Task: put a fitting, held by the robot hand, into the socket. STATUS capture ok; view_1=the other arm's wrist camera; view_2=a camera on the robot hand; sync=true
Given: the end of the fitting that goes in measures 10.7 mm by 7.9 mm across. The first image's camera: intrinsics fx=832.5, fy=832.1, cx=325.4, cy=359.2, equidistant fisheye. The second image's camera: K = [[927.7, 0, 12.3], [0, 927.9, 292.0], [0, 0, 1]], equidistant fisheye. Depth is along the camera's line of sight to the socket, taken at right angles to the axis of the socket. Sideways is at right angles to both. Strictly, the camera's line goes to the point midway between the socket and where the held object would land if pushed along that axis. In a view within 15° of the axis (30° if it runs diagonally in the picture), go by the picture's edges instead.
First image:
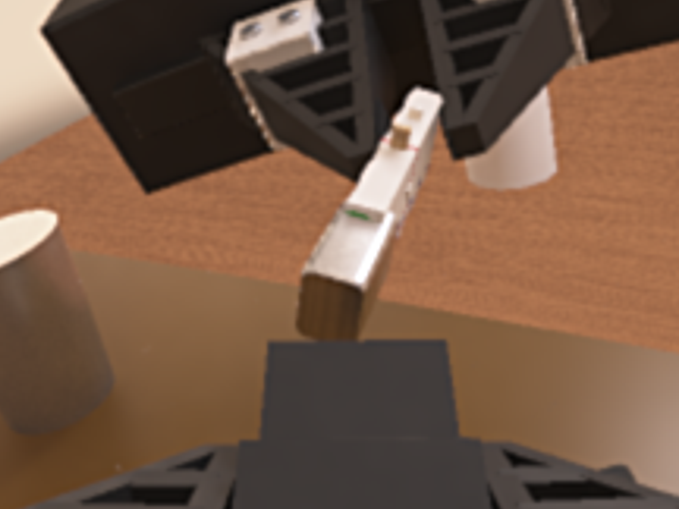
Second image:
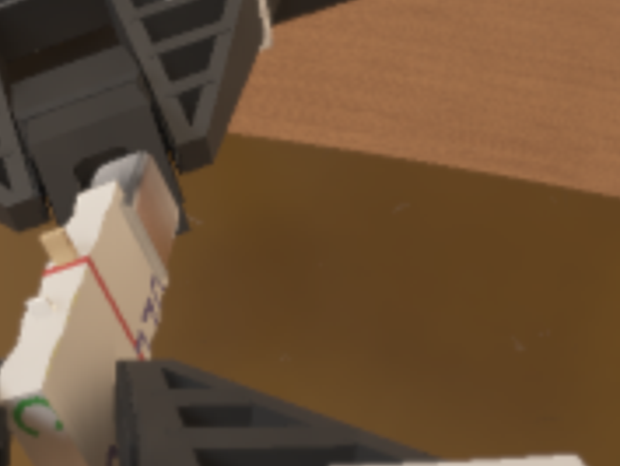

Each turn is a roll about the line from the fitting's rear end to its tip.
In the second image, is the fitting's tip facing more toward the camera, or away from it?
Away

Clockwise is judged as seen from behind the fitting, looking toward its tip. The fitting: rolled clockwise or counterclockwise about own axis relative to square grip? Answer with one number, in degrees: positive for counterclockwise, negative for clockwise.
28
